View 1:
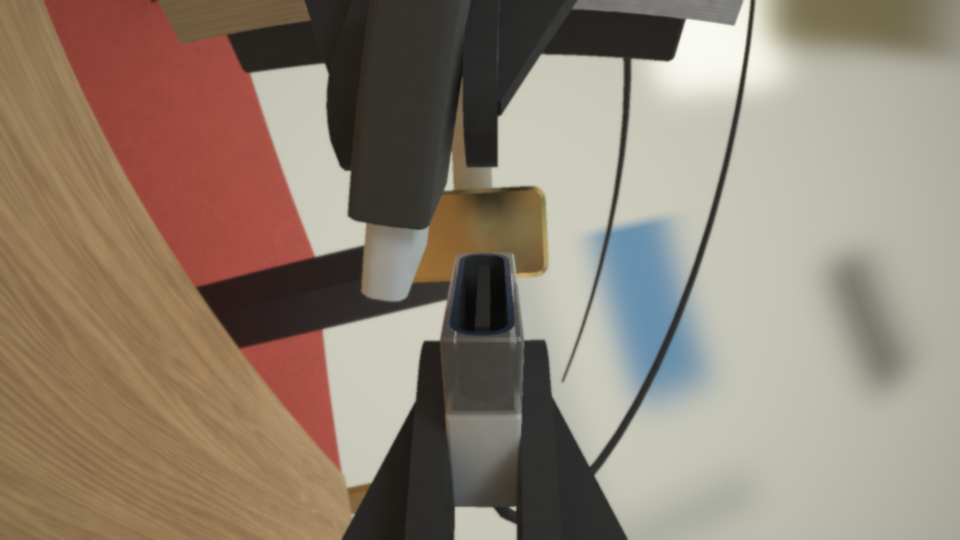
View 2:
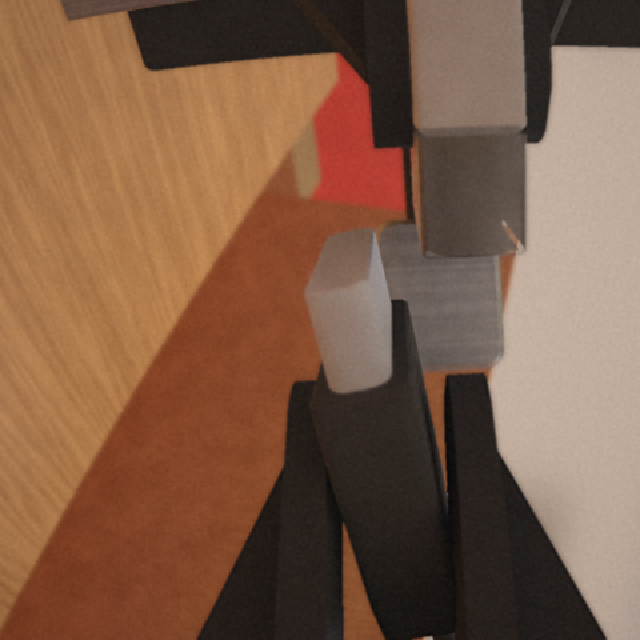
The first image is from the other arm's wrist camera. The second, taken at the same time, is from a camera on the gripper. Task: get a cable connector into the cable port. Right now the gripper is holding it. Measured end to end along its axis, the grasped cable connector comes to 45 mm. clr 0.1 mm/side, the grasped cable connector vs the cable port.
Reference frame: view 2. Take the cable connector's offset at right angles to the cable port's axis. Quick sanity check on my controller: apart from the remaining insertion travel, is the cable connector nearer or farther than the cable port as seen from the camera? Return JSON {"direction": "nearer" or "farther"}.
{"direction": "nearer"}
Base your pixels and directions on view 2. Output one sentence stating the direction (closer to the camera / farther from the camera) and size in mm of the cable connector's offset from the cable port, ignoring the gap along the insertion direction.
The cable connector is 5 mm closer to the camera.
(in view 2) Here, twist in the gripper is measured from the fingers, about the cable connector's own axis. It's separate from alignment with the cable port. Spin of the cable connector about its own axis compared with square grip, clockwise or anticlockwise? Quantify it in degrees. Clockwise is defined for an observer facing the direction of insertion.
0°
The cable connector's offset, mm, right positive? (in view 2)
-13 mm
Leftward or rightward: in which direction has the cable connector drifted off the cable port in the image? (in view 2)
Leftward
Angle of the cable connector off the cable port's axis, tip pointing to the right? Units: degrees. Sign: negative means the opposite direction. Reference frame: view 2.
-10
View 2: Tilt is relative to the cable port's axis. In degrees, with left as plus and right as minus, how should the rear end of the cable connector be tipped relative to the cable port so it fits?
+10°
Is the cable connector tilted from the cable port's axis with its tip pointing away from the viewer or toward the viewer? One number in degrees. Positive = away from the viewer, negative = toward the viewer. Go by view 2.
0
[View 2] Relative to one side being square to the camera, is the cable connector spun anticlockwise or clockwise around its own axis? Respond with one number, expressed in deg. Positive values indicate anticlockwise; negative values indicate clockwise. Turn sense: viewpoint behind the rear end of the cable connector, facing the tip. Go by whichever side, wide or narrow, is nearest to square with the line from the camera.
7
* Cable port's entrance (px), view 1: (483, 287)
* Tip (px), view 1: (398, 265)
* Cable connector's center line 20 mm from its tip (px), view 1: (411, 137)
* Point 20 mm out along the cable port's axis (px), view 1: (481, 150)
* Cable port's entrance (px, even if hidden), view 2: (460, 225)
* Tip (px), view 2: (343, 254)
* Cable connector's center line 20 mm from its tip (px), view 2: (382, 413)
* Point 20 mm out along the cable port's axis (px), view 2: (461, 380)
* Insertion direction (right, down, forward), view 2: [-0.06, -0.95, -0.30]
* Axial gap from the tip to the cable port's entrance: 2 mm
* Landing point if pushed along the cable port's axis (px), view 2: (342, 239)
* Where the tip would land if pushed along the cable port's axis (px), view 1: (398, 275)
